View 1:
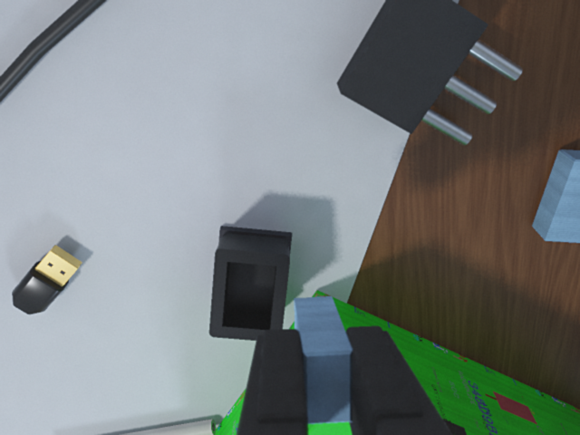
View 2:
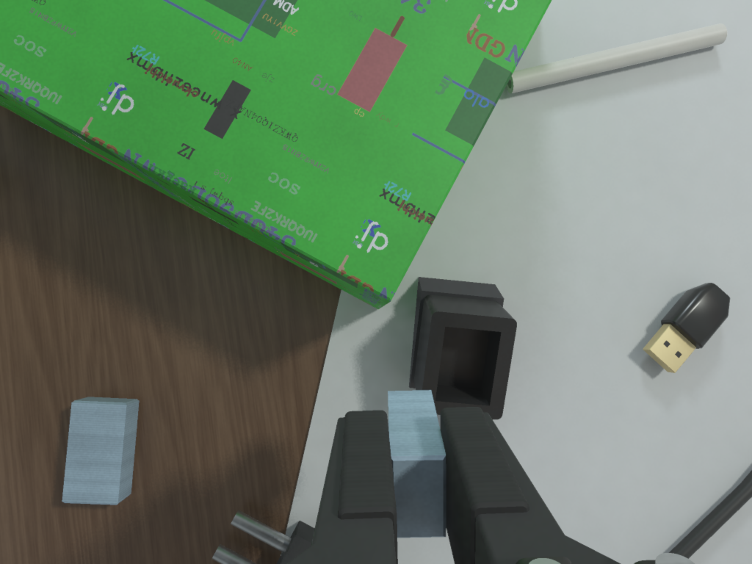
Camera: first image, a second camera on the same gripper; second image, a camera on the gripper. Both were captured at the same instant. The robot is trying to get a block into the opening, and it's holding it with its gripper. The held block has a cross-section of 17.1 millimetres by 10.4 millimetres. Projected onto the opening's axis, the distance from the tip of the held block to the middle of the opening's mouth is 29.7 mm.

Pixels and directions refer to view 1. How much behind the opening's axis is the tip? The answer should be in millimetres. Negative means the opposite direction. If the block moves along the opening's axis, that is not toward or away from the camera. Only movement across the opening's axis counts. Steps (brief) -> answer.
View 1: tip at (313, 325), opening at (249, 296)
View 2: tip at (409, 422), opening at (467, 366)
Let g be the gap along the axis, d the offset away from view 1's camera, and s the offset to the right in view 1
s ≈ 19.5 mm
In view 1 it looks 5.4 mm out along the axis: 0.37 g + 0.92 d - 0.15 s = 5.4
In view 2 it looks 5.9 mm out along the axis: 0.39 g - 0.82 d - 0.42 s = 5.9
Solving: g = 29.9 mm, d = -3.0 mm
Answer: -3.0
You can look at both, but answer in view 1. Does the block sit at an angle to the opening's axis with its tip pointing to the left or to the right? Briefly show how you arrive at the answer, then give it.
Tip at (313, 325)
30 mm back along its center line: (327, 384)
If it were straight, that would be at (323, 384)
The difference has a component of 3.7 px to the right
At about 4.59 px/mm, that's 3.7 / 4.59 = 0.8 mm
Its back end leans asin(0.8 / 30) = 2° that way, so its tip points to the left
Answer: Left
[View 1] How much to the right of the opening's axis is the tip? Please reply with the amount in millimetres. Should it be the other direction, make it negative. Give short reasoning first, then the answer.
Tip at (313, 325), opening at (249, 296)
Gap along the axis ≈ 29.7 mm
Pushed straight in, it lands at (306, 287)
Its miss has a component of 57.5 px to the right
Scale that way ≈ 2.94 px/mm
Offset = 57.5 / 2.94 = 19.6 mm
Answer: 19.6
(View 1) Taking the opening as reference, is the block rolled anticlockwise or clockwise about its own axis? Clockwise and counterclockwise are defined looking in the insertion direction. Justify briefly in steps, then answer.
Across its tip, its midline runs from (296, 326) to (329, 324)
Matched to the opening, that would run from (296, 324) to (329, 326)
So it's rolled about 7° anticlockwise
Answer: Anticlockwise
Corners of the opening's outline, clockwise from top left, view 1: (227, 261), (276, 266), (270, 330), (222, 326)
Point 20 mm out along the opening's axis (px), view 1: (245, 321)
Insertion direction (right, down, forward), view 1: [-0.03, -0.21, 0.98]
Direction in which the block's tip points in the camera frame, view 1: [-0.06, -0.21, 0.98]
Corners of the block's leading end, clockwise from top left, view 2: (390, 392), (428, 391), (428, 452), (391, 452)
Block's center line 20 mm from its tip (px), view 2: (414, 466)
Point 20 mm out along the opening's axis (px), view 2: (481, 394)
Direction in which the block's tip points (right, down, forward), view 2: [0.01, -0.20, 0.98]
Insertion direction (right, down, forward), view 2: [-0.02, -0.21, 0.98]
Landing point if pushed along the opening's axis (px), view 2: (402, 376)
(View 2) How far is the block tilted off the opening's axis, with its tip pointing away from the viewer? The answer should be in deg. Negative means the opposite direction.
1
